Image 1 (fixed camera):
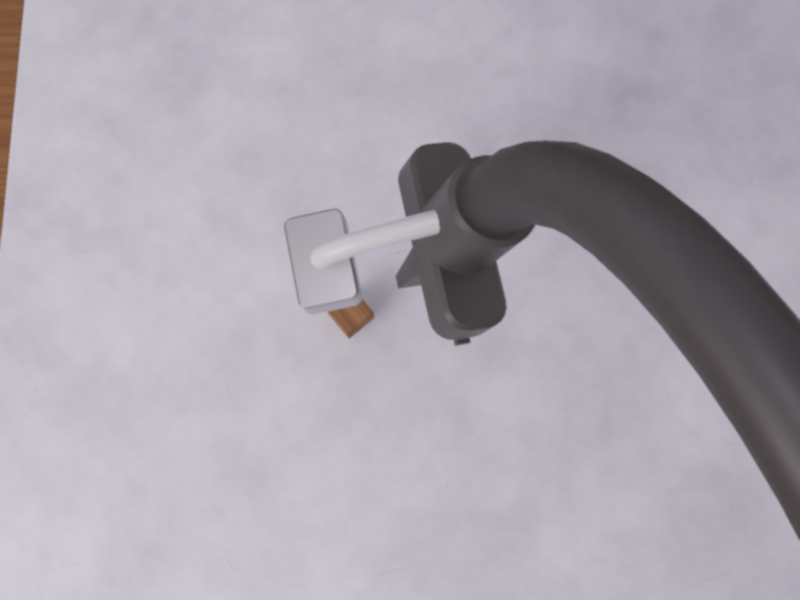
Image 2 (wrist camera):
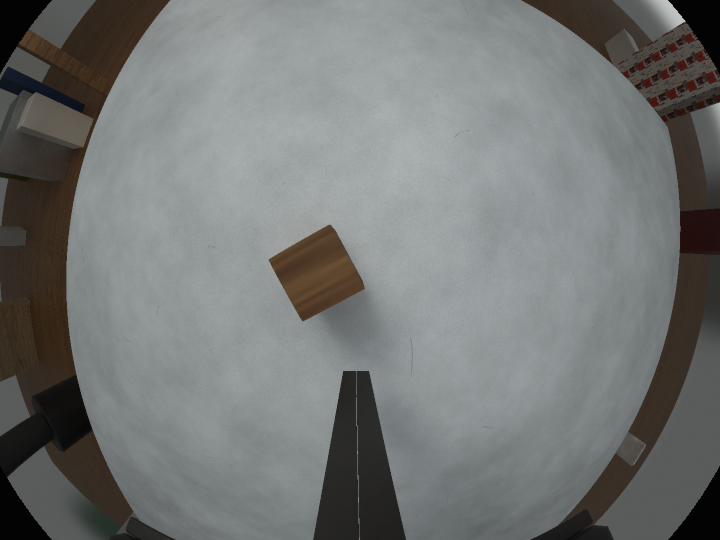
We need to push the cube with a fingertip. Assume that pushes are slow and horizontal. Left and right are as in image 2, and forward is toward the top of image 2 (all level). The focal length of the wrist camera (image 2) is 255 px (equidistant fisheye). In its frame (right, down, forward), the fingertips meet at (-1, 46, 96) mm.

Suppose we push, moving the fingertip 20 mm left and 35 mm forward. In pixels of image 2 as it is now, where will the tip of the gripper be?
(301, 298)

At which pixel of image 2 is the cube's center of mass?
(320, 271)

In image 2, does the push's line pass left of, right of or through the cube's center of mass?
Left of it

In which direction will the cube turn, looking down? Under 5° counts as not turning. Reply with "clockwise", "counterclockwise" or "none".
clockwise

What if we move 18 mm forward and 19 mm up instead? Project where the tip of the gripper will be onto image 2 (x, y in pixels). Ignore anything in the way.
(356, 364)

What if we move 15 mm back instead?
(356, 412)

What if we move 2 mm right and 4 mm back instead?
(361, 392)

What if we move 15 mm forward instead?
(356, 349)
